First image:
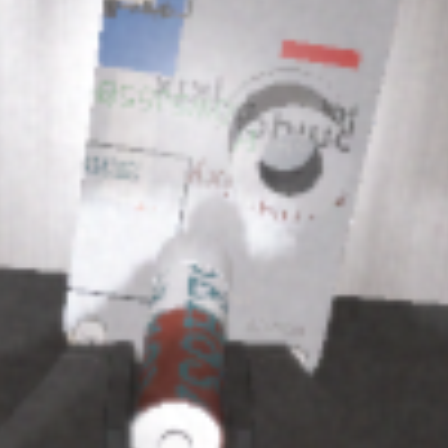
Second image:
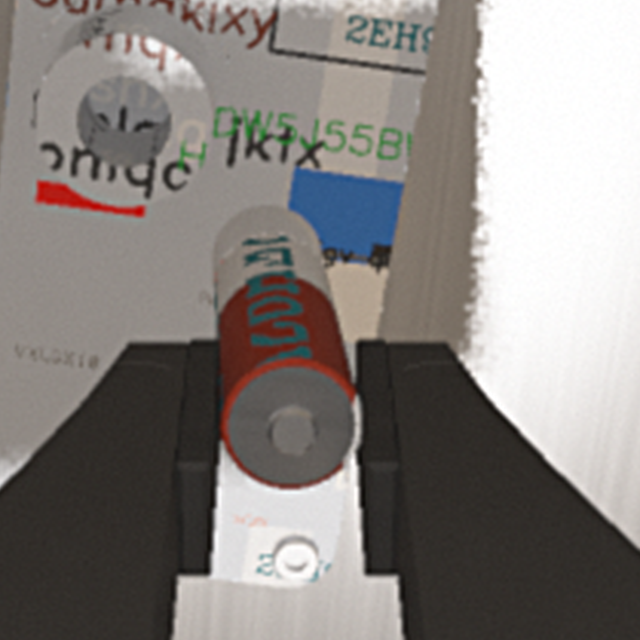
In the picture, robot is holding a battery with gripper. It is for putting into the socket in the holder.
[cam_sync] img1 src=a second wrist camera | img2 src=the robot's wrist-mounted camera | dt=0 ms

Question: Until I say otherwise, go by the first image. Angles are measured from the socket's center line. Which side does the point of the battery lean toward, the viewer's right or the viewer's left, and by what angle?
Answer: The viewer's right, 2.7°
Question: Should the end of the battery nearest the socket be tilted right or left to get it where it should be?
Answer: left
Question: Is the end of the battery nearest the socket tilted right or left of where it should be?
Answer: right
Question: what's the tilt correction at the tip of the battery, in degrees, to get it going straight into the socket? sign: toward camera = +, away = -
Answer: -3.7°
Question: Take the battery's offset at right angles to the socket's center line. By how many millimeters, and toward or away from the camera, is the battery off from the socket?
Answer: 2.2 mm toward the camera.
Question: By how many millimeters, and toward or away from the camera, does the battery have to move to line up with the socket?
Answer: 2.2 mm away from the camera.
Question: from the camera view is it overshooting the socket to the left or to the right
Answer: to the left
